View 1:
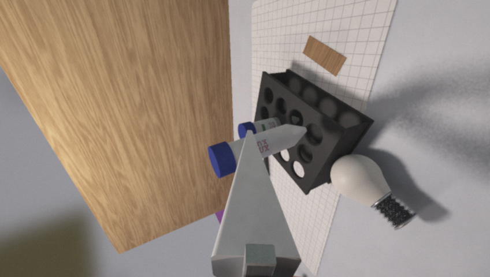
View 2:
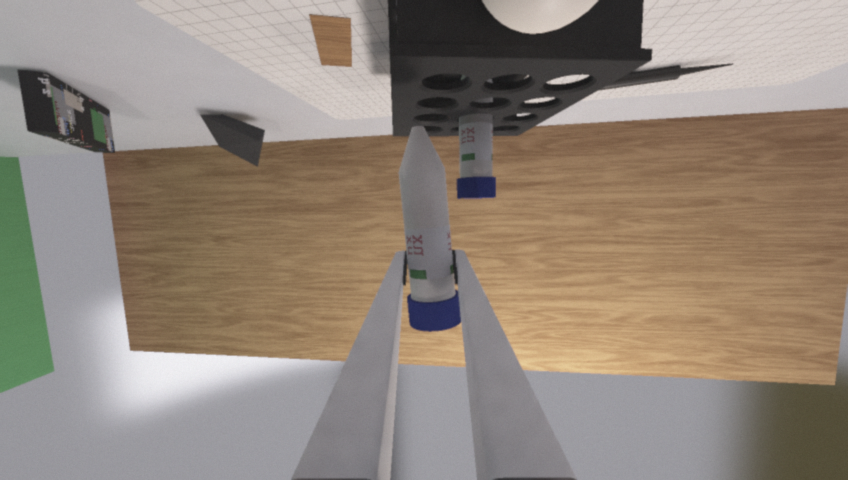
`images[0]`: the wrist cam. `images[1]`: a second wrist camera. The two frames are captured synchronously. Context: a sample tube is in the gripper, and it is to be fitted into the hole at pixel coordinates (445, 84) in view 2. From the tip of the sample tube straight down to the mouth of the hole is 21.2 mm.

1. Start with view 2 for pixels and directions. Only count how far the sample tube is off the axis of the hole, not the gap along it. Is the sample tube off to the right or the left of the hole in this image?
The left

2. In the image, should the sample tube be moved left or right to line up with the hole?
Right

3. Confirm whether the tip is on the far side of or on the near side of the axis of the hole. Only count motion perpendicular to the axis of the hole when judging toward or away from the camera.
Near side

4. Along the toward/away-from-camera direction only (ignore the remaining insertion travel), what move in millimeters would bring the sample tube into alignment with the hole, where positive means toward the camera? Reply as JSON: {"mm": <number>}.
{"mm": -4}

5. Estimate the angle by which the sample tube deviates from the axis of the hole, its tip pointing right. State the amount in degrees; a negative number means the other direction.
-3.8

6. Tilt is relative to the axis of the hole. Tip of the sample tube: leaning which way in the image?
Left
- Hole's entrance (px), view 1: x=313, y=134
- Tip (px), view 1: x=304, y=129
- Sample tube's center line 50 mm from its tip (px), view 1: x=264, y=144
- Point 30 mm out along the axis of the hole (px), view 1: x=293, y=141
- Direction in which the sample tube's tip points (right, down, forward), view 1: [0.88, -0.29, 0.37]
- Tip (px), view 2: x=417, y=127
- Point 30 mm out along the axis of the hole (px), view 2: x=446, y=146
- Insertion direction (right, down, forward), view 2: [-0.03, -0.99, -0.11]
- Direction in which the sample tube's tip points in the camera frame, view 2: [-0.09, -0.99, -0.11]
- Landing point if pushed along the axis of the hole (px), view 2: x=416, y=83
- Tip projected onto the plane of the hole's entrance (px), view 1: x=318, y=125
